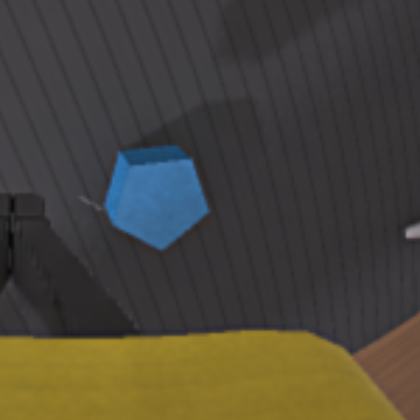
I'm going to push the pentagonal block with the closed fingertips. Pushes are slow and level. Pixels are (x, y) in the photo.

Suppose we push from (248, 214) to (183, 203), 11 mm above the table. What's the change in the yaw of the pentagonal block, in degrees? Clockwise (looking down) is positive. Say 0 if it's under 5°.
0

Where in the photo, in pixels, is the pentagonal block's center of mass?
(155, 194)

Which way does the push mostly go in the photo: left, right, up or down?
left
